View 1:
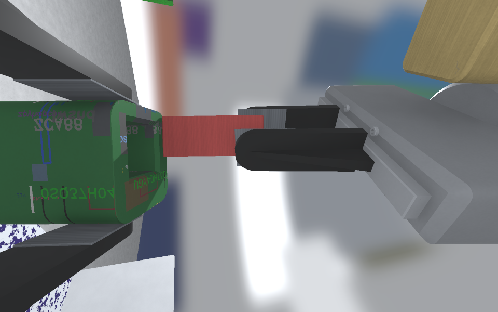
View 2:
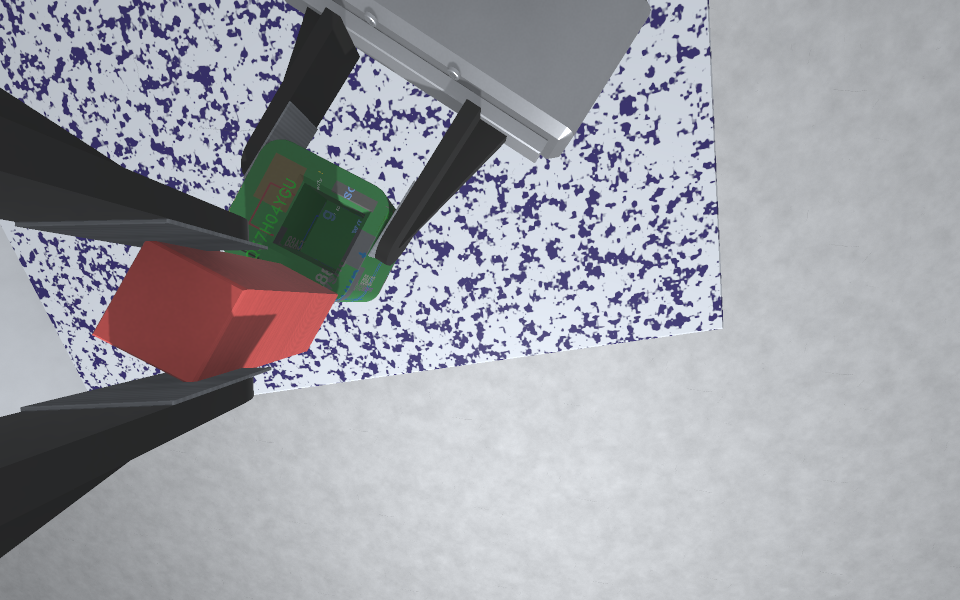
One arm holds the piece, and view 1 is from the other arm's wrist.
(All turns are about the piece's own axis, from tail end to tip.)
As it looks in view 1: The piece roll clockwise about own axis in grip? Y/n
Yes
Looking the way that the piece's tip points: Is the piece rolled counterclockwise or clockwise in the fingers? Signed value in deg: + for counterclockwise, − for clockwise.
-30
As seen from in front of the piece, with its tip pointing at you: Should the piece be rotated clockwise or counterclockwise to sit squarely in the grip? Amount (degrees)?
30 degrees clockwise
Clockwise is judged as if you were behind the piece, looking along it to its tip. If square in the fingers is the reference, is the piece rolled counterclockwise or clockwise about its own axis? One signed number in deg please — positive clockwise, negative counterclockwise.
30
